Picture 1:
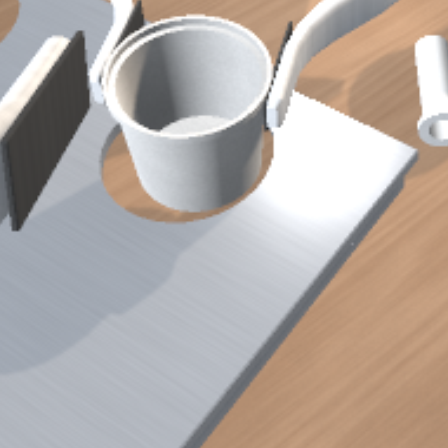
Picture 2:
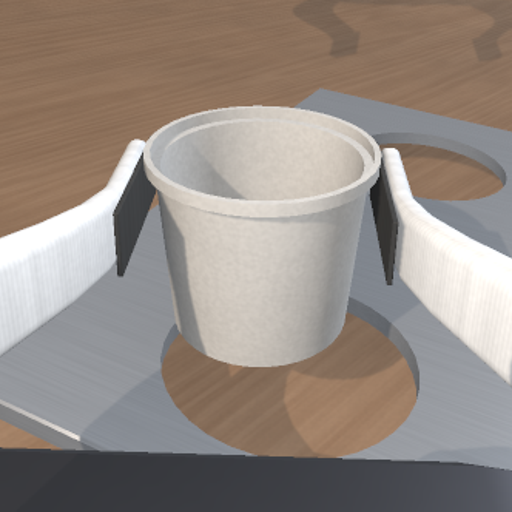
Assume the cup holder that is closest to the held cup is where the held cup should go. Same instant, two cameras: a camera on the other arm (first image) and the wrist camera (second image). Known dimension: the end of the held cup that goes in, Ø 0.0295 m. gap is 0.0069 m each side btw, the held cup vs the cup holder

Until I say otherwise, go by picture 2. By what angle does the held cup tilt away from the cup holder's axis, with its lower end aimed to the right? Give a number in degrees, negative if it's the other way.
3
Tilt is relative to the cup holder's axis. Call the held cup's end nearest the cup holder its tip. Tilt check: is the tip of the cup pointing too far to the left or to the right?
right
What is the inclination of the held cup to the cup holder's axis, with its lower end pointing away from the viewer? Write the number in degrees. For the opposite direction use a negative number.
0
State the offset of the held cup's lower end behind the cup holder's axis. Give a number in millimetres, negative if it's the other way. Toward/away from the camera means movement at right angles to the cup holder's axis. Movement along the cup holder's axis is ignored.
6.2
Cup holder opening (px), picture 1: (187, 151)
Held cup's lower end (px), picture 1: (200, 161)
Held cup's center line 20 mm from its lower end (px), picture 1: (192, 105)
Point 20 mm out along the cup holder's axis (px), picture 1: (174, 96)
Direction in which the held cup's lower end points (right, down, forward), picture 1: [-0.03, 0.71, 0.70]
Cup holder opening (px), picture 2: (290, 357)
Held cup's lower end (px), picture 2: (260, 309)
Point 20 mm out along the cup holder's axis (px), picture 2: (301, 256)
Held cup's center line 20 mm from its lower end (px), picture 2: (262, 207)
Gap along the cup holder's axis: 4.6 mm
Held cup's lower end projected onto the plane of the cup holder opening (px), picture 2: (258, 330)
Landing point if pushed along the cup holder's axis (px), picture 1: (202, 173)
